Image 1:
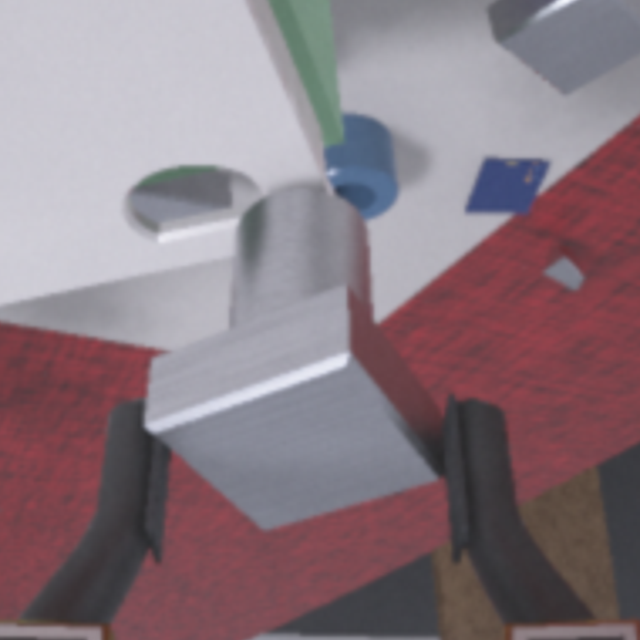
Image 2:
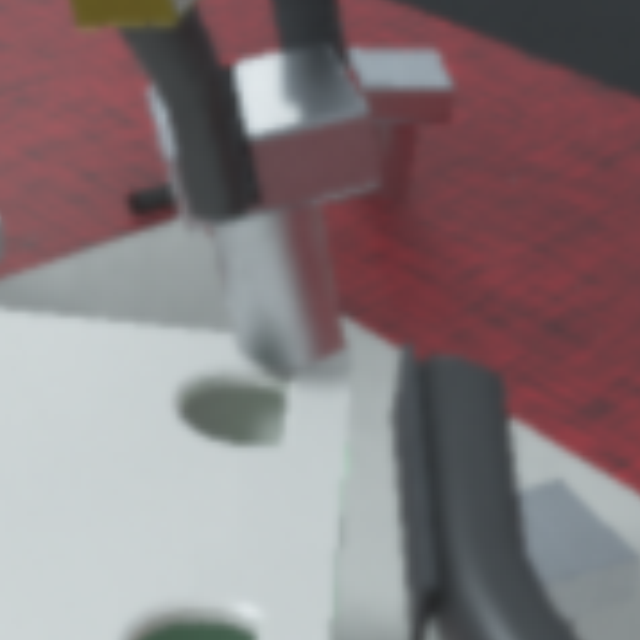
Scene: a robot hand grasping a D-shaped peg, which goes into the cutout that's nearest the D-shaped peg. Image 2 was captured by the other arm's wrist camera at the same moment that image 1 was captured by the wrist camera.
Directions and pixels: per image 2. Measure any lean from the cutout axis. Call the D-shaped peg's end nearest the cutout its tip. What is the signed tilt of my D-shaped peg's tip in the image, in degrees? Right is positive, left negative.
15°
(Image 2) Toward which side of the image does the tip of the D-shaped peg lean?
Right
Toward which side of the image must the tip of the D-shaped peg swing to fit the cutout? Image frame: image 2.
Left
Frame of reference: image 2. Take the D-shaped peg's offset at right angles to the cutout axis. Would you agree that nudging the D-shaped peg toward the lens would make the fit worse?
No
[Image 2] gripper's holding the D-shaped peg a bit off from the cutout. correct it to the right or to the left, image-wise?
to the left
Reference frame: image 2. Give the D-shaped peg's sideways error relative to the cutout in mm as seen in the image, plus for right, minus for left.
+7.4 mm
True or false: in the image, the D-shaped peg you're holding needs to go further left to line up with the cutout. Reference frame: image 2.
True
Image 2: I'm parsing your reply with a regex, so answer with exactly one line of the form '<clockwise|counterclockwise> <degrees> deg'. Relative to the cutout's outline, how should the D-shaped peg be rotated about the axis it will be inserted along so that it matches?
clockwise 14 deg
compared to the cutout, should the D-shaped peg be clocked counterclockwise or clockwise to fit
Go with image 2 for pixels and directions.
clockwise
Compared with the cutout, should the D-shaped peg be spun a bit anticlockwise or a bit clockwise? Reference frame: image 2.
clockwise
